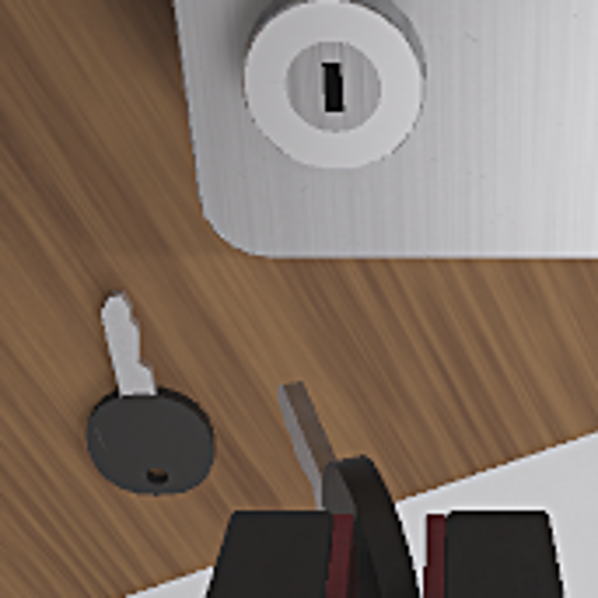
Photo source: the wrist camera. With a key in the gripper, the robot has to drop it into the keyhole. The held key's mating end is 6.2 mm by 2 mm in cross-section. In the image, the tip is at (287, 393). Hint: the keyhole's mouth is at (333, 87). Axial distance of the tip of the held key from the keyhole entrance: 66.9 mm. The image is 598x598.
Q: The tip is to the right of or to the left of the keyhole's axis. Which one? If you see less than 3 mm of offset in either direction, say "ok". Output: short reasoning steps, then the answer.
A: Tip at (287, 393), keyhole at (333, 87)
Gap along the axis ≈ 66.9 mm
Pushed straight in, it lands at (333, 87)
Its miss has a component of 0.1 px to the left
Scale that way ≈ 7.91 px/mm
Offset = 0.1 / 7.91 = 0.0 mm
Answer: ok

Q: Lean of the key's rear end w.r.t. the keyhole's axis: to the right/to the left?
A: right

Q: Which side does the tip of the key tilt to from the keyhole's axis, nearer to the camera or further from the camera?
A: further
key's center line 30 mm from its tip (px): (370, 589)
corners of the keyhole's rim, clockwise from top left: (322, 62), (341, 62), (344, 112), (325, 112)
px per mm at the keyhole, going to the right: 7.9
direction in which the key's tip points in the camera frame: [-0.31, -0.62, 0.72]
